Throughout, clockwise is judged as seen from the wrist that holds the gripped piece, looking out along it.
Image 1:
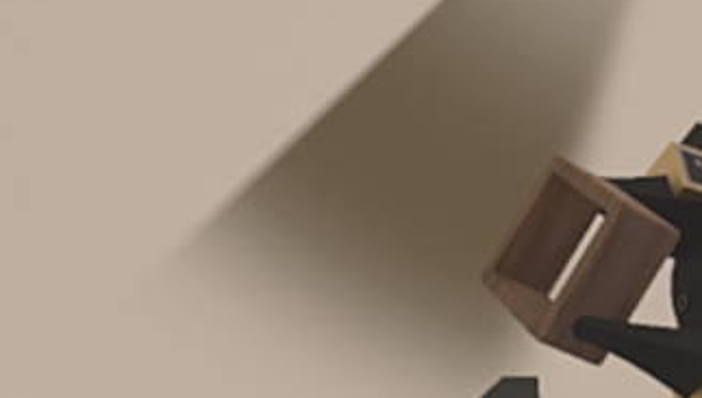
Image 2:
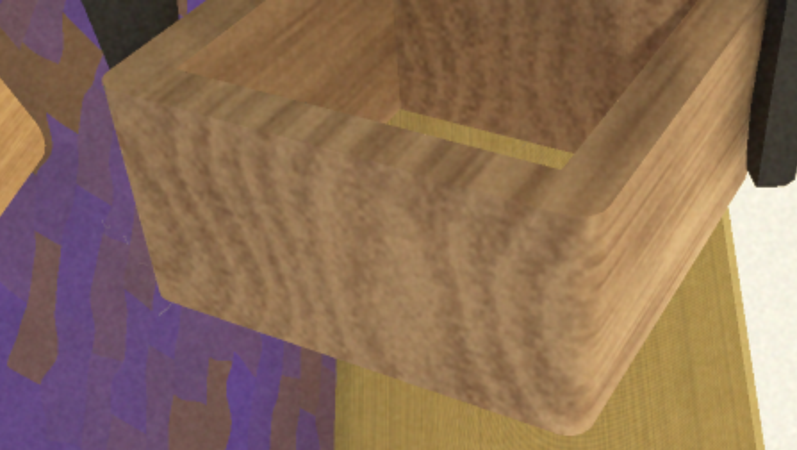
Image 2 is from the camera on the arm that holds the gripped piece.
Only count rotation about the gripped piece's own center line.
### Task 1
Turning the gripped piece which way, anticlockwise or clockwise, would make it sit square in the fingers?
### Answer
Anticlockwise
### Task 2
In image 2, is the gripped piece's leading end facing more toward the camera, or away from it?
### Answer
Away
